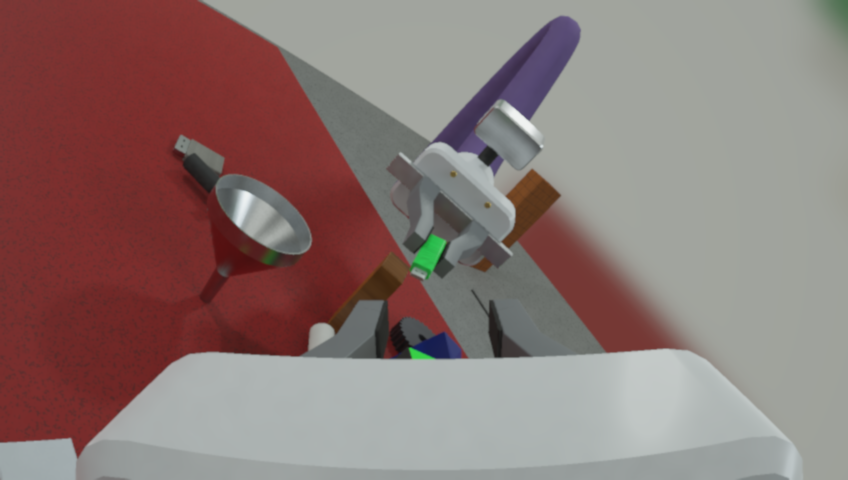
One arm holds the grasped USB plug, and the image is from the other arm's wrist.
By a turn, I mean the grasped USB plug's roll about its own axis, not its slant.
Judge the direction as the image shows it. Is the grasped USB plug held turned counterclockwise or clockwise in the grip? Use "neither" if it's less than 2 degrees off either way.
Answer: counterclockwise
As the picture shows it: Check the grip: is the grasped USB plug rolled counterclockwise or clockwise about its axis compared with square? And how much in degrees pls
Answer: counterclockwise, 18 degrees
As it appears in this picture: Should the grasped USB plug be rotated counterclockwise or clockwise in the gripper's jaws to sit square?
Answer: clockwise
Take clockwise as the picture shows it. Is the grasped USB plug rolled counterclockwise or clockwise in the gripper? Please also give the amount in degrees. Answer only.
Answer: counterclockwise, 18 degrees
